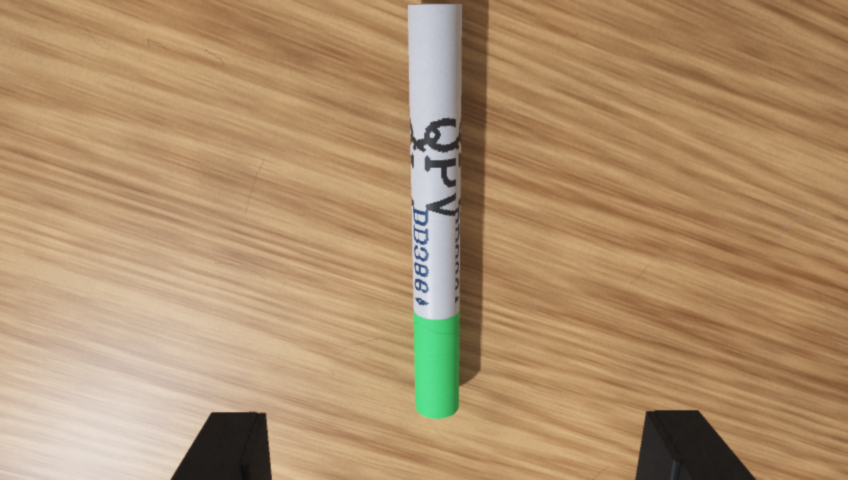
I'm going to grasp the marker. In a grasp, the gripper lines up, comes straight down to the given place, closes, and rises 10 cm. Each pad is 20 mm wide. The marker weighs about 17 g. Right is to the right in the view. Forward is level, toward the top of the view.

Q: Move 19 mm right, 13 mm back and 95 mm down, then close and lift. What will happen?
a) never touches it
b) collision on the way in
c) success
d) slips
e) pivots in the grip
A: c

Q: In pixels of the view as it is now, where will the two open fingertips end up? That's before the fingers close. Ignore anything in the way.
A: [382, 301] and [599, 301]

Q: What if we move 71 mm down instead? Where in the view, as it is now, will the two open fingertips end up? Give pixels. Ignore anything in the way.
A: [316, 299] and [562, 299]

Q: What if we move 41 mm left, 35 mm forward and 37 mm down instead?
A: [117, 232] and [437, 233]
